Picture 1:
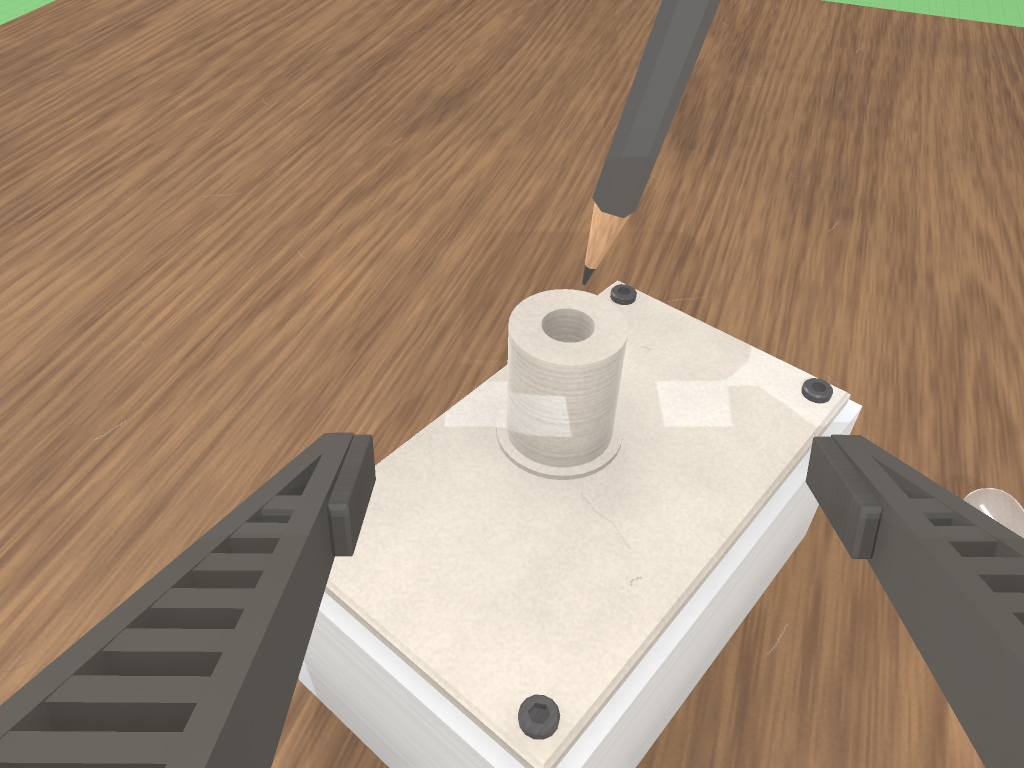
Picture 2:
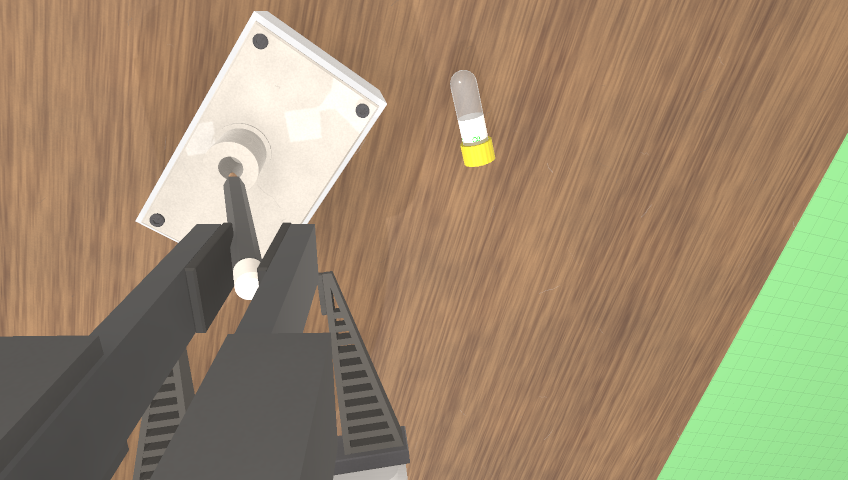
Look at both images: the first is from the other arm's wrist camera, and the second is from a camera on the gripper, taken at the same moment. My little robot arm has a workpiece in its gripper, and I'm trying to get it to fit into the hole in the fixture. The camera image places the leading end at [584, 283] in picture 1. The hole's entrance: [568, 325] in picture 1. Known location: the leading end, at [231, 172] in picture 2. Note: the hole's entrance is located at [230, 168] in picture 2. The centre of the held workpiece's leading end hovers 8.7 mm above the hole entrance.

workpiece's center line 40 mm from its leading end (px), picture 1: [670, 56]
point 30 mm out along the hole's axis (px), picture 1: [581, 170]
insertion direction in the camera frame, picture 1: [-0.02, 0.73, 0.69]
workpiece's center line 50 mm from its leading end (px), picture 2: [239, 218]
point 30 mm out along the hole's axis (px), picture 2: [214, 192]
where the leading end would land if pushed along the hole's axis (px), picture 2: [235, 166]
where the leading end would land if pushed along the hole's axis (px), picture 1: [580, 323]

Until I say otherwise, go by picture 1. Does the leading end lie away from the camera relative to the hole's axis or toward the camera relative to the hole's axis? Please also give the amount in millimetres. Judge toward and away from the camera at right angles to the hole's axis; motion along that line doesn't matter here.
away, 0.8 mm

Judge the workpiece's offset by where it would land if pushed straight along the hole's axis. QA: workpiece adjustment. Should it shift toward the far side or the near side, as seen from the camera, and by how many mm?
Near side, 0.8 mm

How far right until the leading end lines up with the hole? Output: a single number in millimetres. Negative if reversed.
-2.0

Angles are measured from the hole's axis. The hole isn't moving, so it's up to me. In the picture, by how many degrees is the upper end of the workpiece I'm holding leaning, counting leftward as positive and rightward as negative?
-12°
